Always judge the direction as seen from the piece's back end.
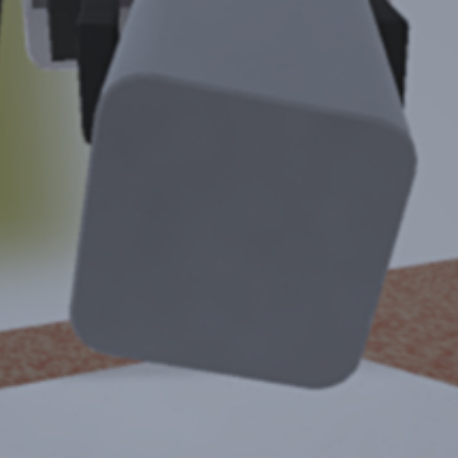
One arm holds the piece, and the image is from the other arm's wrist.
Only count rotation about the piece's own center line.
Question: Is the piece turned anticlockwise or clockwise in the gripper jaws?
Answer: Anticlockwise
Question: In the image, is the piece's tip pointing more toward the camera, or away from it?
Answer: Toward
